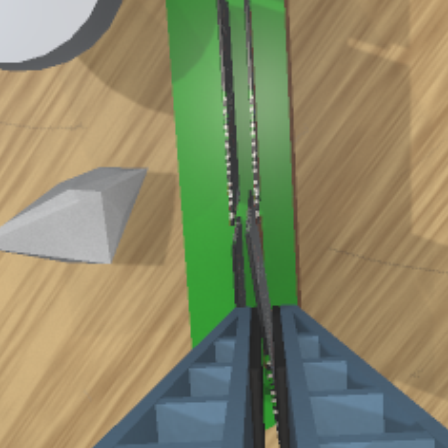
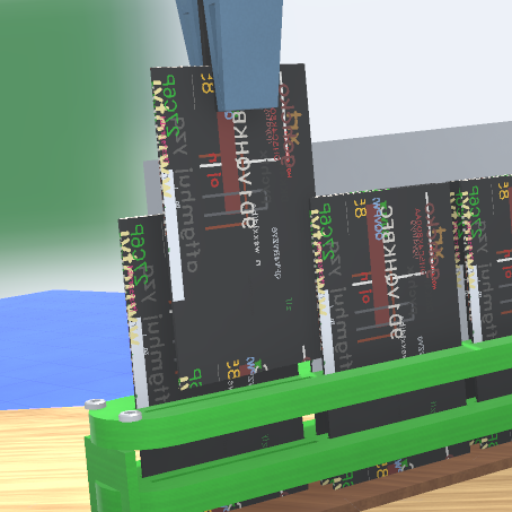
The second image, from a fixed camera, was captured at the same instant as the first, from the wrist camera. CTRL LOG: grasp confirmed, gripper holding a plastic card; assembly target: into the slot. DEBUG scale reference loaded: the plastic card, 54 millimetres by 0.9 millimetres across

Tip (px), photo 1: [265, 282]
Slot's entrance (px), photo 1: [263, 307]
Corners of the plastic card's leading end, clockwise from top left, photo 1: [249, 195], [253, 194], [279, 365], [276, 365]
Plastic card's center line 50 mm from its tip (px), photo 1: [267, 325]
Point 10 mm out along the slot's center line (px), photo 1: [263, 315]
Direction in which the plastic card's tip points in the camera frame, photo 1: [0.04, -0.25, 0.97]
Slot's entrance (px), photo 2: [231, 393]
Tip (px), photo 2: [257, 372]
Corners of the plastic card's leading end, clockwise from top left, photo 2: [183, 389], [323, 356], [325, 357], [185, 389]
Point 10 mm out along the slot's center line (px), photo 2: [228, 358]
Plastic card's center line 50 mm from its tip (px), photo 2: [242, 194]
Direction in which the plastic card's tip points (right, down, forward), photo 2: [0.09, 0.99, 0.05]
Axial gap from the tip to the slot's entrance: 4.6 mm
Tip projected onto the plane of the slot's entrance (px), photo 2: [259, 388]
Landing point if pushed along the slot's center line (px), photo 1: [265, 279]
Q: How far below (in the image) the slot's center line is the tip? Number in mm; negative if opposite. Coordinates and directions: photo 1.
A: -8.6
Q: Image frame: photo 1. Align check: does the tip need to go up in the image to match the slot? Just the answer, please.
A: No
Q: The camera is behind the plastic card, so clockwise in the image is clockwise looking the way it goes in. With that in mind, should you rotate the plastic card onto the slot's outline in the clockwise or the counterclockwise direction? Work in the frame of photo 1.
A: Rotate it in the clockwise direction.
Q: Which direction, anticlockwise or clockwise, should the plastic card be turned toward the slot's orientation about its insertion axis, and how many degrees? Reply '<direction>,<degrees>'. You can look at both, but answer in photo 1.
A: clockwise,6
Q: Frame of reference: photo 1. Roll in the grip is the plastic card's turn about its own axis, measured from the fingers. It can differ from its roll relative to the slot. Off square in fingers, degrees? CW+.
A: -6°
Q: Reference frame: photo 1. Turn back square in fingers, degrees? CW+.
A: +6°
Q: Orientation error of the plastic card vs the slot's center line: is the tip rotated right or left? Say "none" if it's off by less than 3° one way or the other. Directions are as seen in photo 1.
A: none
